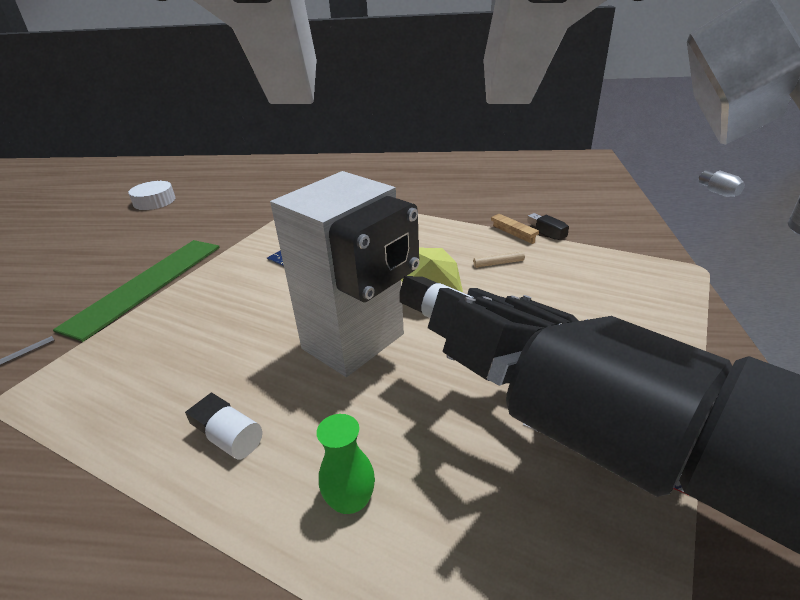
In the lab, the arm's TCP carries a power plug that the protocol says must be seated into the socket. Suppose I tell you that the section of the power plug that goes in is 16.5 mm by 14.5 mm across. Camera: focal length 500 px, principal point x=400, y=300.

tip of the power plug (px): x=409, y=289
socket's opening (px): x=397, y=252
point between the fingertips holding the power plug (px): x=453, y=307
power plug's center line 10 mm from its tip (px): x=424, y=295
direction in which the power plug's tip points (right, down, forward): [-0.75, -0.35, 0.56]
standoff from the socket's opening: 8.5 mm
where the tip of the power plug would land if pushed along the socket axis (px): x=397, y=283
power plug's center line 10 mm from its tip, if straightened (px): x=424, y=295
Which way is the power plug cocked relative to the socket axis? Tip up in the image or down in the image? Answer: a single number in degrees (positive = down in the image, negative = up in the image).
0
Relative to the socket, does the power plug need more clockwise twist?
No.
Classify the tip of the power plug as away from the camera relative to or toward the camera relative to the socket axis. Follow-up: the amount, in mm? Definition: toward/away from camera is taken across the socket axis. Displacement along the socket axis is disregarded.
away, 10.9 mm
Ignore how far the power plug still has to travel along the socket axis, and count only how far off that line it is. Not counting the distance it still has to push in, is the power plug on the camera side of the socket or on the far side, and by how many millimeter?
On the far side, 10.9 mm.
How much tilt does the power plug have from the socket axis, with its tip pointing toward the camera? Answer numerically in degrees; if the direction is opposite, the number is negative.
0
